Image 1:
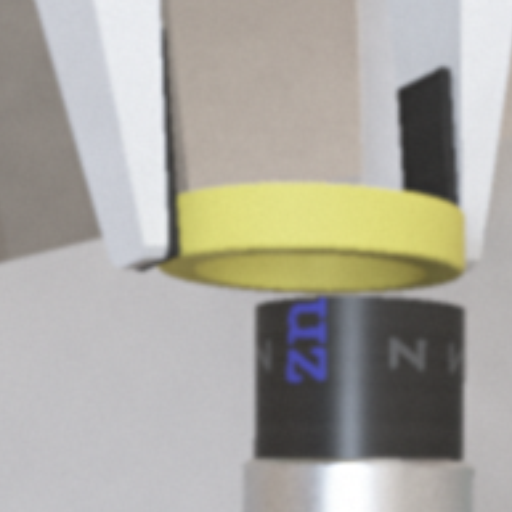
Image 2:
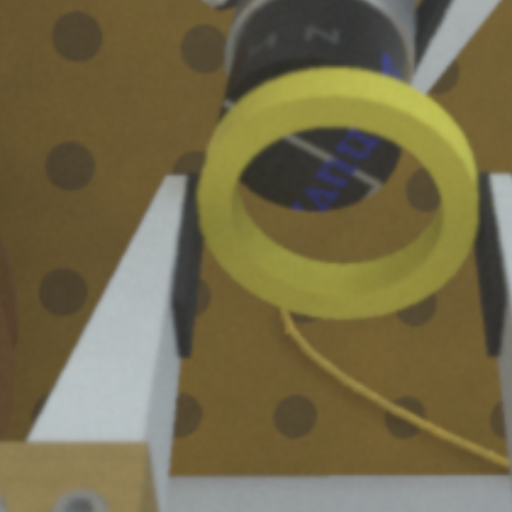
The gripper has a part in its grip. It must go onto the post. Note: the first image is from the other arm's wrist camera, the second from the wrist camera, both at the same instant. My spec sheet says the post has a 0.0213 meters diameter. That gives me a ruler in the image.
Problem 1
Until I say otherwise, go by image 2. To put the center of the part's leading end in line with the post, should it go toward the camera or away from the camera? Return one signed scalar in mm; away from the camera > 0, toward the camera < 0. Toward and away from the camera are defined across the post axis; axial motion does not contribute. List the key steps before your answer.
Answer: Image 2: leading end at [339, 184], post at [310, 138]
Image 1: leading end at [311, 273], post at [360, 309]
Let g be the gap along the axis, d the offset away from image 2's camera, and s the offset to the right in image 2
s ≈ 4.0 mm
In image 2 it looks 4.8 mm out along the axis: 0.57 g + 0.82 d - 0.02 s = 4.8
In image 1 it looks 3.6 mm out along the axis: 0.99 g - 0.11 d + 0.05 s = 3.6
Solving: g = 3.8 mm, d = 3.3 mm
Final answer: -3.3
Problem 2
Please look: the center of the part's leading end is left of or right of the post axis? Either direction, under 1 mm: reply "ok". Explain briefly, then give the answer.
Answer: Leading end at [339, 184], post at [310, 138]
Gap along the axis ≈ 3.8 mm
Pushed straight on, it lands at [341, 165]
Its miss has a component of 34.4 px right
Scale that way ≈ 8.68 px/mm
Offset = 34.4 / 8.68 = 4.0 mm
Final answer: Right
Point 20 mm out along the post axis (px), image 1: [362, 106]
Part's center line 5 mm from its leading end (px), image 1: [311, 223]
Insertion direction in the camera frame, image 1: [-0.01, 1.00, 0.08]
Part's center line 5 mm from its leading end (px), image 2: [337, 211]
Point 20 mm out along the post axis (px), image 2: [295, 248]
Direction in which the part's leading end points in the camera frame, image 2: [0.06, -0.65, 0.76]
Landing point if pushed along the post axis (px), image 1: [311, 310]
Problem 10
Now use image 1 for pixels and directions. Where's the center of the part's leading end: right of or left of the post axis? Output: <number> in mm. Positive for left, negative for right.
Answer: 5.0
